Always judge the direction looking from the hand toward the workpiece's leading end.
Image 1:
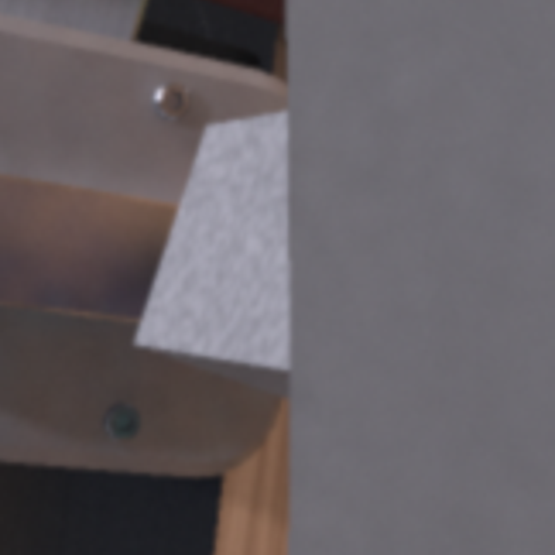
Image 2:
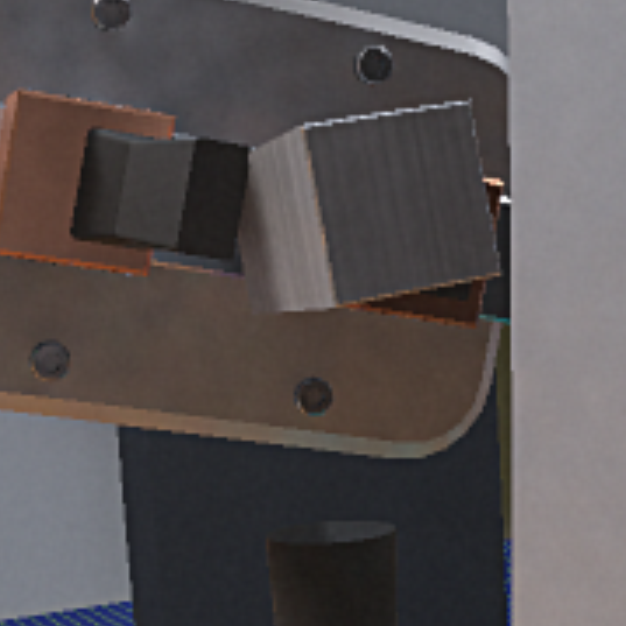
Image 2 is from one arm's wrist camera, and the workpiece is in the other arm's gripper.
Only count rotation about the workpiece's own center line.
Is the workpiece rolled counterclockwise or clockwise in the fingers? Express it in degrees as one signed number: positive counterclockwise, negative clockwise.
-20
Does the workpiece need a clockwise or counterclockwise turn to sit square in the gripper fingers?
Counterclockwise
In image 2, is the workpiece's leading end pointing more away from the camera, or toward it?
Toward
